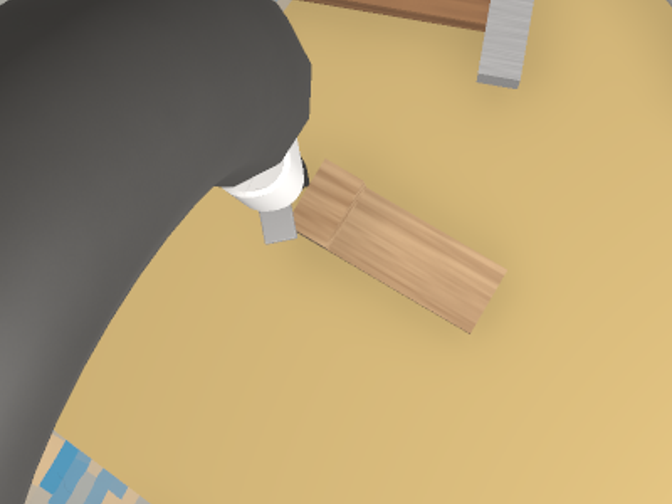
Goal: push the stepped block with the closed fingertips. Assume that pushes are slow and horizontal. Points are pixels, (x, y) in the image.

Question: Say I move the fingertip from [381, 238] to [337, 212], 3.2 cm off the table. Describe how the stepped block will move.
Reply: It slides along with almost no turn.
